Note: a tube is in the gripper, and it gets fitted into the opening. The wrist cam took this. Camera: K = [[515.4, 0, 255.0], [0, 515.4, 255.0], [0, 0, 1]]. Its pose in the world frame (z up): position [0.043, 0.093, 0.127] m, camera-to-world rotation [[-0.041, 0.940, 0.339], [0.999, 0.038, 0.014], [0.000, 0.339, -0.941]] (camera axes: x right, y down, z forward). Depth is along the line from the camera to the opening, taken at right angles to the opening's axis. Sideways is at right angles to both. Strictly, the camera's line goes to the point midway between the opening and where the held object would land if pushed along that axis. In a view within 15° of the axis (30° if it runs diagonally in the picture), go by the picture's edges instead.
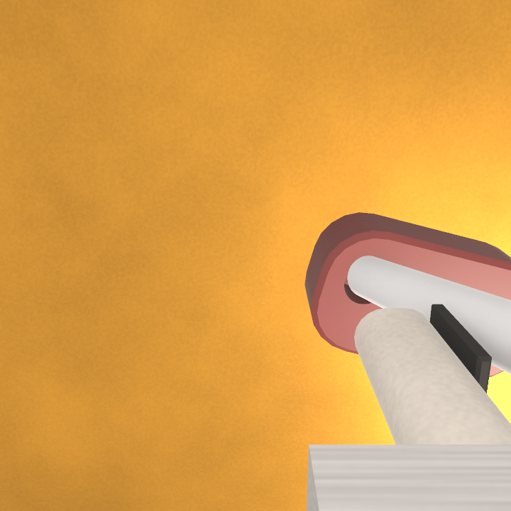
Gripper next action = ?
Tilt the tube's back end 16.9° to the left and 3.6° further from the camera, pivoting on its tip. Shift the tube 1.2 mm to the left and 2.4 mm further from the camera. Then slide it straight in.
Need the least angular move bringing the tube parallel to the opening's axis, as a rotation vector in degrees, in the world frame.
[13, 12, 0]
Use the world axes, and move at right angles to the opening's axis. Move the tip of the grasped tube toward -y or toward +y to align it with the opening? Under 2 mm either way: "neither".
neither
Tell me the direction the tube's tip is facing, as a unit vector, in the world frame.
[0.20, -0.22, -0.95]
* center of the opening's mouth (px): (365, 285)
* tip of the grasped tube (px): (367, 276)
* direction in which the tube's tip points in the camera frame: [-0.22, -0.14, 0.96]
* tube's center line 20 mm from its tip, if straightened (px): (388, 316)
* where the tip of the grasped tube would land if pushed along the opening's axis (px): (365, 273)
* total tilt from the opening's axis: 17.3°
